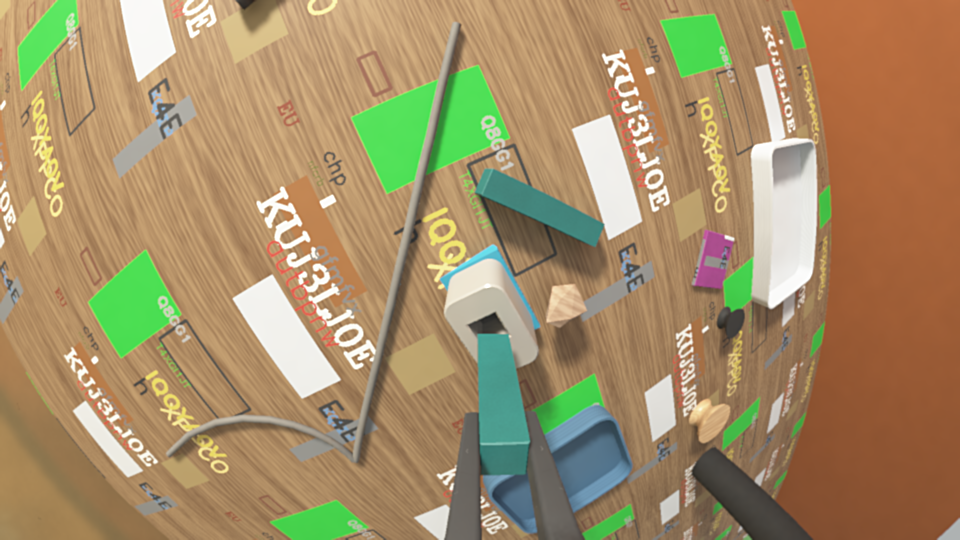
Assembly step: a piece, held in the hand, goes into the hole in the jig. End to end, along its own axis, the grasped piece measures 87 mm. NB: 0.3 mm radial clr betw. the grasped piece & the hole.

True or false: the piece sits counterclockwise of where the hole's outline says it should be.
False.
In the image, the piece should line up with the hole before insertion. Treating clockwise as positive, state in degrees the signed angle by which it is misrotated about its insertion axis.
+29°
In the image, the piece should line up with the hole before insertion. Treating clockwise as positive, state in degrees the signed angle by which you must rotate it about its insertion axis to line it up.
-29°
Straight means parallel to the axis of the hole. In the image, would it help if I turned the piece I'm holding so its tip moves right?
Yes
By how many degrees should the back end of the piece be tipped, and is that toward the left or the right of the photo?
2°, toward the left.
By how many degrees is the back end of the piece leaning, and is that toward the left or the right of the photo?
2°, toward the right.
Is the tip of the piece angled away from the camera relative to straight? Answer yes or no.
yes
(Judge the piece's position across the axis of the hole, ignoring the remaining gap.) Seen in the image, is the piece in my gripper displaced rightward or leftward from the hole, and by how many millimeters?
Rightward, 2 mm
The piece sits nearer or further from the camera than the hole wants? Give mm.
Further, 5 mm.
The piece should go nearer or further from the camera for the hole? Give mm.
Nearer, 5 mm.
